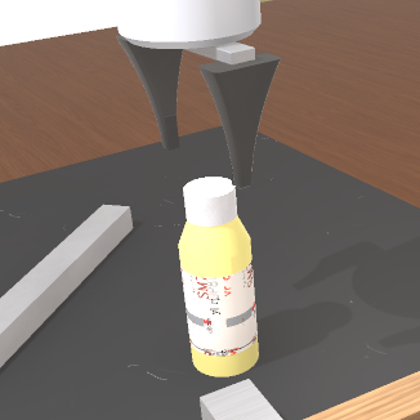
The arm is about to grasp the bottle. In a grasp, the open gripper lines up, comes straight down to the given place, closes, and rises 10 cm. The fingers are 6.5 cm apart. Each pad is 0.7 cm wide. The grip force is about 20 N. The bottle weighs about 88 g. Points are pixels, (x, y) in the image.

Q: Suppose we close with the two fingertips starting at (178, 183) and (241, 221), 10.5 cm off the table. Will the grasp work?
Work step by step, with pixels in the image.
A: Way in: clear.
The fingers overlap it by 0.7 cm from their tips.
Width at the pads: 2.7 cm
Once gripped, the pads press on it head-on.
Weight: about 88 g
Center of mass: (218, 285), 0.3 cm horizontally from the middle of where it's gripped
The pads can hold that.
Answer: Yes
